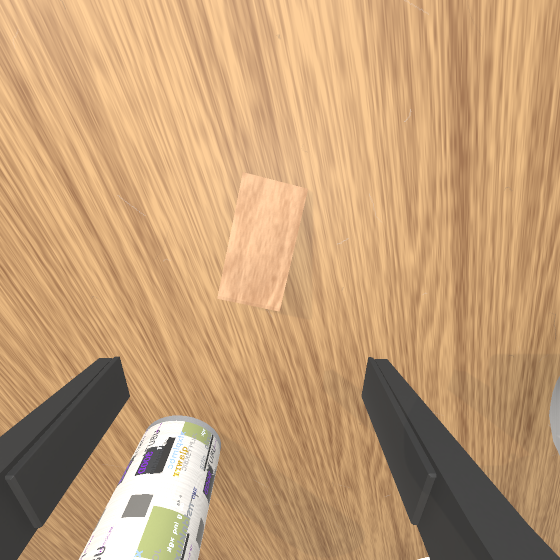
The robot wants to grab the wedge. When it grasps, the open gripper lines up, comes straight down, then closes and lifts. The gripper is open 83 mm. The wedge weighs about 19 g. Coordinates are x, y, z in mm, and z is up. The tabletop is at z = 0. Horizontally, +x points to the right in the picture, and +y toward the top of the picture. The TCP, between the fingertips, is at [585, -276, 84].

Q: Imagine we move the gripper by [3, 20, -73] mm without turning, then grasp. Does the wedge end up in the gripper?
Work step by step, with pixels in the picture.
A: Open fingertips: [192, 259] and [333, 260]
Their height above the table: 11 mm
Way in: clear.
The fingers overlap it by 7 mm from their tips.
Width at the pads: 40 mm
Once gripped, the pads press on it about 25° from head-on.
Weight: about 19 g
Center of mass: [259, 256], 2 mm horizontally from the middle of where it's gripped
The pads can hold that.
Answer: Yes.
